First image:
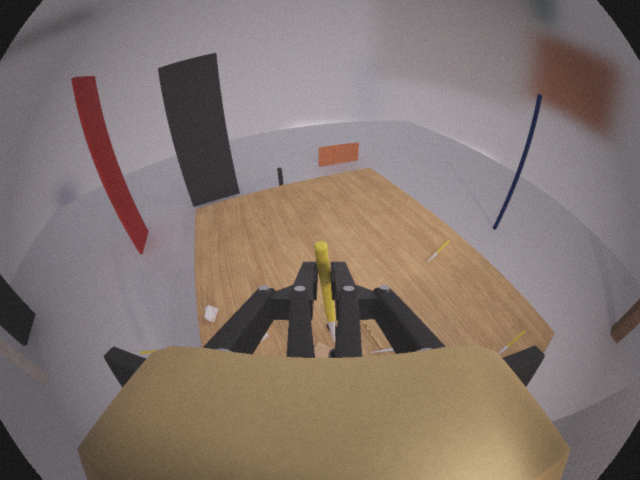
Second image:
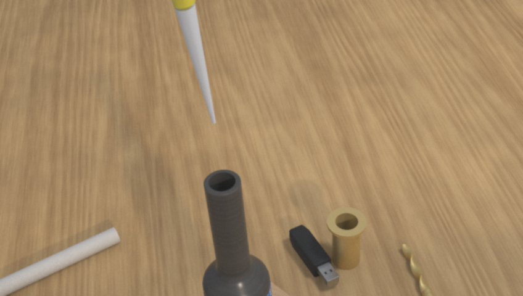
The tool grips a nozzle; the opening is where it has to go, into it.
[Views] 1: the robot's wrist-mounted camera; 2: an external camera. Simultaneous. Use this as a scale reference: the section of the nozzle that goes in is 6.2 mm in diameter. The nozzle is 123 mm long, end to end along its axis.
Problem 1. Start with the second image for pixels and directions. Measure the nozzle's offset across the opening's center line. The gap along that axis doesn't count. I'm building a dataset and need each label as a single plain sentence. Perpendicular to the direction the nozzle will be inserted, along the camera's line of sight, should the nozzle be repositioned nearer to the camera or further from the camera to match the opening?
It should be repositioned nearer to the camera.
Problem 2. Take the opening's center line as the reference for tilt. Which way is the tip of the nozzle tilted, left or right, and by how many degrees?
Right, 4.8 degrees
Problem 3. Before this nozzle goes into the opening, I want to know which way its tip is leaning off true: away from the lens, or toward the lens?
Toward the lens
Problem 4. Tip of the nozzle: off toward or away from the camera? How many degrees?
Toward, 2.0°
